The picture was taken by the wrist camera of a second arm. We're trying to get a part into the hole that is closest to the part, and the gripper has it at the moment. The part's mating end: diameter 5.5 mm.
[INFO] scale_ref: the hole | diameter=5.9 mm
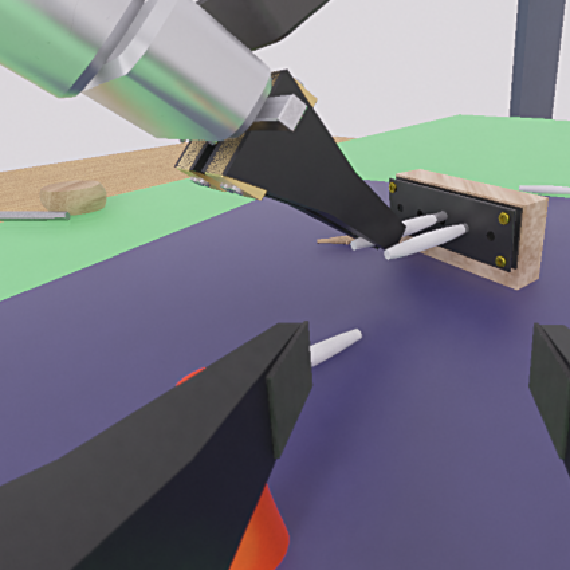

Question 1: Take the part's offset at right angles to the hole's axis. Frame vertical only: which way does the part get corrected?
Toward the bottom
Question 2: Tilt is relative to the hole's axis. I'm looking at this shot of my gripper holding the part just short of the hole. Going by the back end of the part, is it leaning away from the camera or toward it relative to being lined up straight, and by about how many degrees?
Away from the camera, 2.8°
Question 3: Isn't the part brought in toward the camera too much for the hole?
Yes
